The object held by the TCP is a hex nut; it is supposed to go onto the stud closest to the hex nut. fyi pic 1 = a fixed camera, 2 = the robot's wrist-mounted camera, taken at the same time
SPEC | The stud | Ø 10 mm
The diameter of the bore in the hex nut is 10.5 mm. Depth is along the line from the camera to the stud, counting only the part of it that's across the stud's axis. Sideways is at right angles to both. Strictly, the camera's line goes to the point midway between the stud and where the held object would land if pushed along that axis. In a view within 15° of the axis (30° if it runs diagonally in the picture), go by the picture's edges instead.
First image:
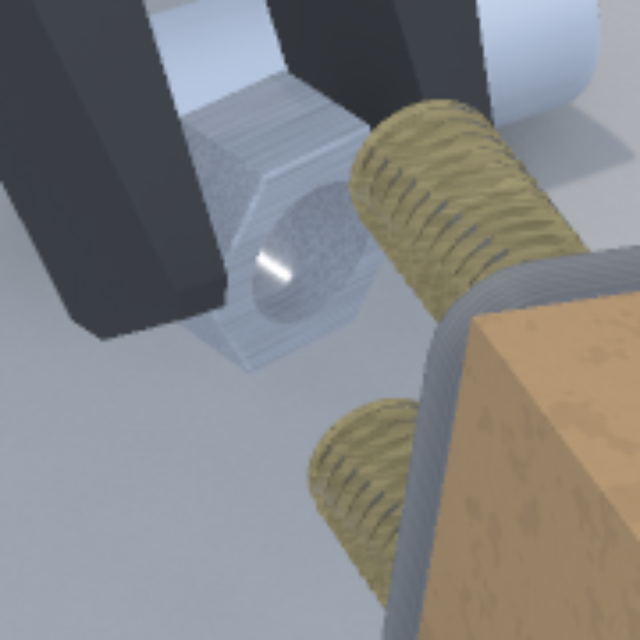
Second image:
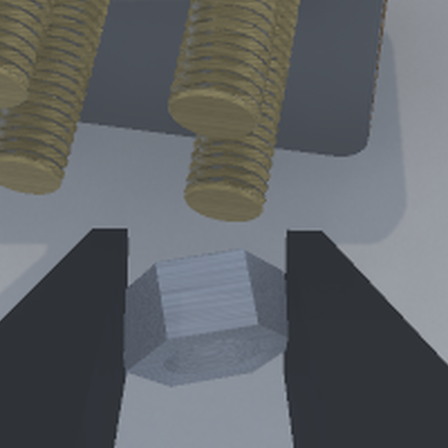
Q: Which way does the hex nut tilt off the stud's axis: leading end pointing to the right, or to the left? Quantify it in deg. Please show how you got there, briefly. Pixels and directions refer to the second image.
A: Leading end at (199,282)
10 mm back along its center line: (215,370)
If it were straight, that would be at (182,371)
The difference has a component of 32.2 px to the right
At about 9.5 px/mm, that's 32.2 / 9.5 = 3.4 mm
Its tail end leans asin(3.4 / 10) = 20° that way, so its leading end points to the left
Answer: Left, 20°
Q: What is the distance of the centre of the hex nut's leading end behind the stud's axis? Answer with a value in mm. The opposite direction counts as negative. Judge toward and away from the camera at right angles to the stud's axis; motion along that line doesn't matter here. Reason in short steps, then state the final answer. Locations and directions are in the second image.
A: The second image: leading end at (199,282), stud at (223,205)
The first image: leading end at (312,253), stud at (374,456)
Let g be the gap along the axis, d the offset away from the second image's camera, and s the offset to the right in the second image
s ≈ -1.0 mm
In the second image it looks 8.6 mm out along the axis: 0.92 g + 0.4 d = 8.6
In the first image it looks 13.3 mm out along the axis: 0.7 g - 0.64 d + 0.31 s = 13.3
Solving: g = 12.6 mm, d = -7.5 mm
Answer: -7.5
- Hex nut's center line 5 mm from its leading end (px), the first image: (260,217)
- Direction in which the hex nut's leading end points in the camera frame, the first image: [0.65, 0.48, -0.58]
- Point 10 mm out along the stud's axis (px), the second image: (208,284)
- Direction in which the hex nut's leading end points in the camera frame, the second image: [-0.19, -0.85, 0.49]
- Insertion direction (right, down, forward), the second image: [0.15, -0.85, 0.50]
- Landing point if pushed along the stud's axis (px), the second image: (219,178)
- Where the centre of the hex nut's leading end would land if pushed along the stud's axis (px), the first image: (389,361)
